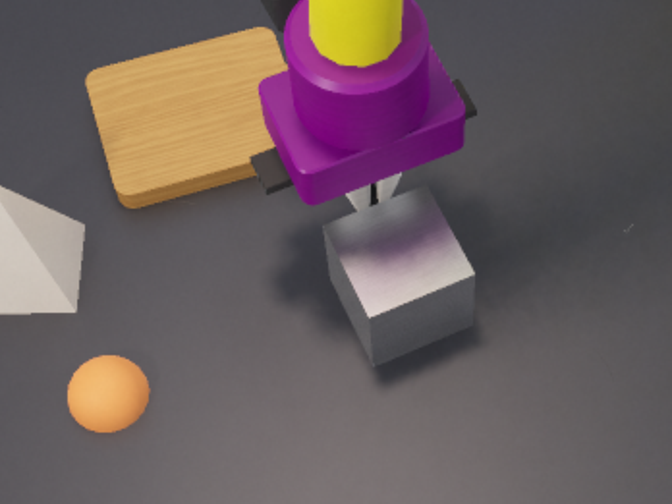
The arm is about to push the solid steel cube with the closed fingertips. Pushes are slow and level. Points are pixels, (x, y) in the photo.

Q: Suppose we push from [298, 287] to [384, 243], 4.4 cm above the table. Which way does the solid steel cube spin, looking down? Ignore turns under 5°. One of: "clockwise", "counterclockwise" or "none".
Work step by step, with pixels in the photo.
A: In the photo, it goes mostly right.
The center of mass is at [399, 276]. Projected to the push's height, it's at [398, 261].
The push's line passes above the center of mass.
Pushing right, above the center of mass, turns it clockwise.
Answer: clockwise
